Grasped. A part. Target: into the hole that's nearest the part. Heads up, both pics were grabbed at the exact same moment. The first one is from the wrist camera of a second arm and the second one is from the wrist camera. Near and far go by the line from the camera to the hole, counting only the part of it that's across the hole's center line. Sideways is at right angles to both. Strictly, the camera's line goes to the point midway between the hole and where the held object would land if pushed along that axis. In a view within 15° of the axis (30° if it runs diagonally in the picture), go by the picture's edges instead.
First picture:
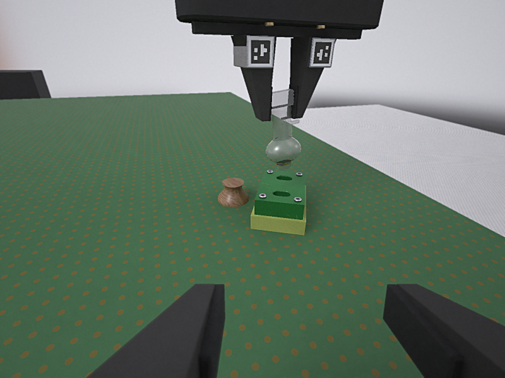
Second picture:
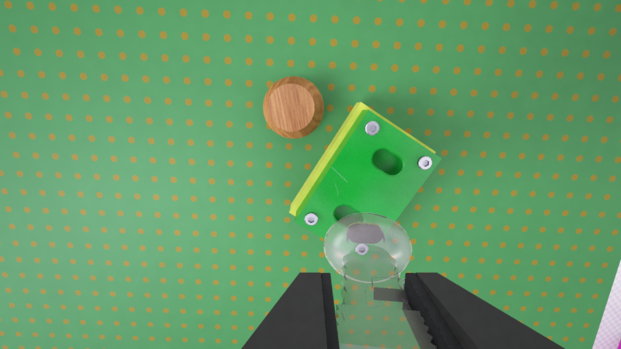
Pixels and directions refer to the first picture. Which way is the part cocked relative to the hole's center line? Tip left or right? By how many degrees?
right, 6°
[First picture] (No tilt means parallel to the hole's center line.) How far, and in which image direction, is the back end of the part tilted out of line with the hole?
6° to the left
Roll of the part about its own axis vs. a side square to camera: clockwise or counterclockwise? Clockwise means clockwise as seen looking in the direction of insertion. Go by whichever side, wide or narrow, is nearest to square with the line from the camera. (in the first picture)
counterclockwise
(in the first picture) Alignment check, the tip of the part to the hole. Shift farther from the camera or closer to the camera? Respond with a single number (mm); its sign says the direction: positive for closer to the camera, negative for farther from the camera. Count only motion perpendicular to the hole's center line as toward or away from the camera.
5
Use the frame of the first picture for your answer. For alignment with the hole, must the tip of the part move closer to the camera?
yes
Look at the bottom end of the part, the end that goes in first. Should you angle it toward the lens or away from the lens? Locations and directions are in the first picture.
toward
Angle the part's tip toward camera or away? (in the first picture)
toward
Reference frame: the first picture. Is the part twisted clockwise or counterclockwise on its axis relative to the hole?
counterclockwise
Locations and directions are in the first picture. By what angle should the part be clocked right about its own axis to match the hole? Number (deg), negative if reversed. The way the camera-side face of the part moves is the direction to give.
-32
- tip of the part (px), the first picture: (284, 168)
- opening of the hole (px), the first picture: (281, 193)
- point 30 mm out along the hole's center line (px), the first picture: (284, 159)
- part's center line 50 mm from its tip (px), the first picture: (281, 104)
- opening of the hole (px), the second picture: (349, 217)
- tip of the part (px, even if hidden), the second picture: (363, 228)
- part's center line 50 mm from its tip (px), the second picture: (378, 324)
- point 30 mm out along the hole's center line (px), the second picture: (360, 249)
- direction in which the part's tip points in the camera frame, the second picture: [0.12, -0.21, 0.97]
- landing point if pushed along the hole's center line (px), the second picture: (355, 209)
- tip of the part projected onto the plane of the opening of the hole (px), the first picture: (282, 190)
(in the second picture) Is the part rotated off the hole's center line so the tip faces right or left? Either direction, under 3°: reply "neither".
right
